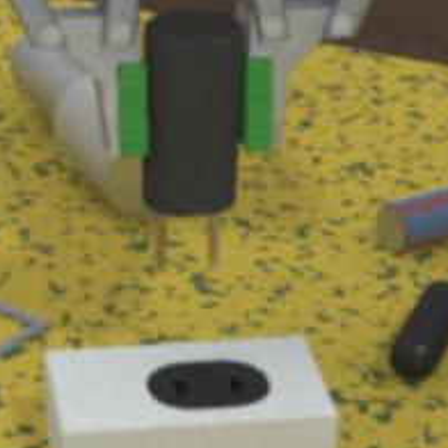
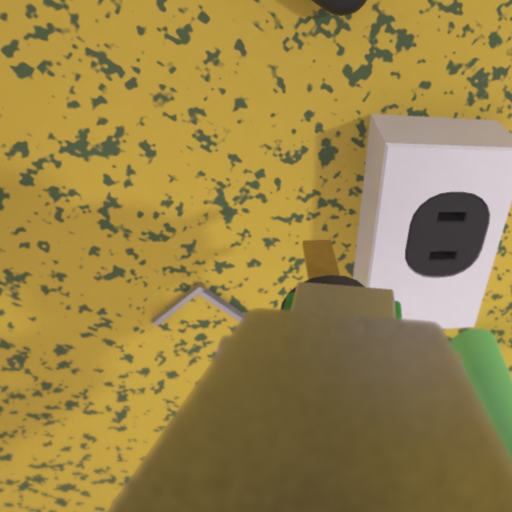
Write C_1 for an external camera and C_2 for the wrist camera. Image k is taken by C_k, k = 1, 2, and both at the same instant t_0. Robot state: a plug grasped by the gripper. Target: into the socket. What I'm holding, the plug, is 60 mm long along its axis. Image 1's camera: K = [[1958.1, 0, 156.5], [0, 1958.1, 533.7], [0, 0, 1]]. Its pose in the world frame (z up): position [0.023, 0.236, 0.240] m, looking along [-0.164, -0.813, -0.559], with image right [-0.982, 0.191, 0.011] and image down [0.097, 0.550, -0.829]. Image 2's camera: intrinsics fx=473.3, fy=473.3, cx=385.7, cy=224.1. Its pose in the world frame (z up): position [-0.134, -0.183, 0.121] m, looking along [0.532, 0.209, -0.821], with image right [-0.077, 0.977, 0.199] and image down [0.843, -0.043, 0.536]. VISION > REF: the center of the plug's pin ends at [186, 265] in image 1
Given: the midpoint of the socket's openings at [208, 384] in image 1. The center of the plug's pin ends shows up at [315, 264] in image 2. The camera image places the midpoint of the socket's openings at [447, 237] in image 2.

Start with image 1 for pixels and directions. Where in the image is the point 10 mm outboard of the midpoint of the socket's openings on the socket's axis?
[209, 345]
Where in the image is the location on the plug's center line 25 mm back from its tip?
[189, 169]
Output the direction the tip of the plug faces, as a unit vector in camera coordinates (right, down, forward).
[-0.02, 0.80, 0.59]
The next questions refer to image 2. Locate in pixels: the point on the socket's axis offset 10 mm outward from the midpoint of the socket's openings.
[459, 259]
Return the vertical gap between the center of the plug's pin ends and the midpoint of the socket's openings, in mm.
11.7
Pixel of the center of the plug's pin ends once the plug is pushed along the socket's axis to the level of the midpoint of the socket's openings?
[311, 236]
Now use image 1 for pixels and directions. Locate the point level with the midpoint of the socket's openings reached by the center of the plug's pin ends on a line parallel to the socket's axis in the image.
[185, 309]
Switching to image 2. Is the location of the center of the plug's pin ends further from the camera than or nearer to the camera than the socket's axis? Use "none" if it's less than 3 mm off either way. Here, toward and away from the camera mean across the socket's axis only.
nearer
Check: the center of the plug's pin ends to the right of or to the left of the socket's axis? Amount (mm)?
33.5 mm left
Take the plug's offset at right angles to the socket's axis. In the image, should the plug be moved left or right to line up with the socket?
Right
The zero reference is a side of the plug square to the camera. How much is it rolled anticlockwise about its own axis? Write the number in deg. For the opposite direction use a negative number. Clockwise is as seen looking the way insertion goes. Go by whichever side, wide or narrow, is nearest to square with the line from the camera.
-11
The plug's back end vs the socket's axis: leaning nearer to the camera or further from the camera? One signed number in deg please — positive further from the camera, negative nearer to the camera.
+1
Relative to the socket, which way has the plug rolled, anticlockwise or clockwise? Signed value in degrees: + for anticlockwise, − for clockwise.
0
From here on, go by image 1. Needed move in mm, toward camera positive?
36.1 mm
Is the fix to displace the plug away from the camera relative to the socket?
No
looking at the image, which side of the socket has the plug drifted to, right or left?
left
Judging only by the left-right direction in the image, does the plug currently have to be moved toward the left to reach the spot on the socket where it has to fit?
No
